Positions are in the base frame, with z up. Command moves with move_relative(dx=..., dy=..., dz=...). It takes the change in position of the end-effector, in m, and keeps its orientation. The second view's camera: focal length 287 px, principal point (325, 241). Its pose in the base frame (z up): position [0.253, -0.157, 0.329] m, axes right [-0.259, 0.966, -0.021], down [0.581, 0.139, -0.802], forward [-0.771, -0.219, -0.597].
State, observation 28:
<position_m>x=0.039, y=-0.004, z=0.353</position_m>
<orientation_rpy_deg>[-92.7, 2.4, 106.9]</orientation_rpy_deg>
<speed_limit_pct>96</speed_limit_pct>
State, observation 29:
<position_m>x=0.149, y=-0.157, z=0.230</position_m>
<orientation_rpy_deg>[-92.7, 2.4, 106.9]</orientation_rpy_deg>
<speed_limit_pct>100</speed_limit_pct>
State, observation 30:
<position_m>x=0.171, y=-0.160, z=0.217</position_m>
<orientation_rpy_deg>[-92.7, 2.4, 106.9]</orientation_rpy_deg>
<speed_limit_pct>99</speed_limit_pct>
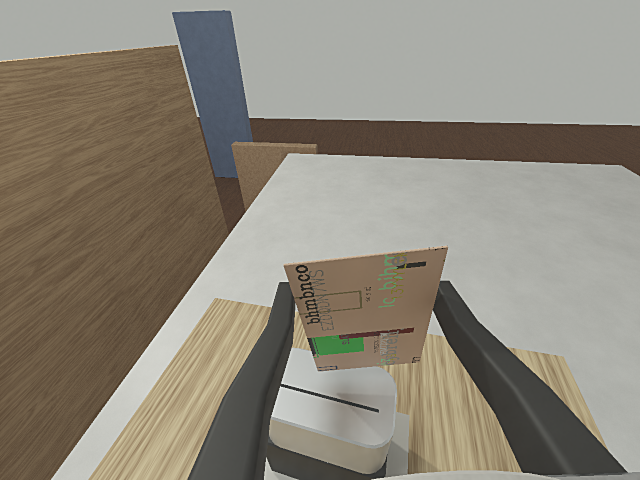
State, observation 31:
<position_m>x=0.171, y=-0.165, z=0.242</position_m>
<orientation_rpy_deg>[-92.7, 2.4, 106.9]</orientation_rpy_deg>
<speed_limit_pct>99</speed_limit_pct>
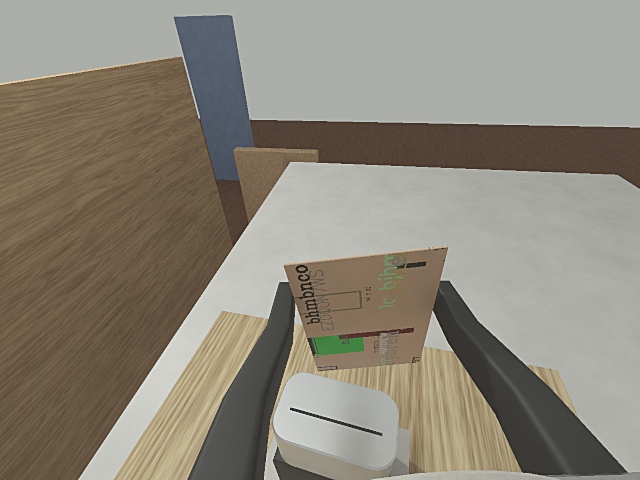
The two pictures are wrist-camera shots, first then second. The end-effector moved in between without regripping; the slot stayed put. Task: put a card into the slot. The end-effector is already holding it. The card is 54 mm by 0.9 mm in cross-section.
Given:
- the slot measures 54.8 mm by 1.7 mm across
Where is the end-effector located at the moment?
x=0.171, y=-0.165, z=0.242
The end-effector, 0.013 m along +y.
move_relative(dx=0.000, dy=0.013, dz=0.000)
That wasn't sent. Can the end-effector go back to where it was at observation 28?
move_relative(dx=-0.132, dy=0.161, dz=0.111)
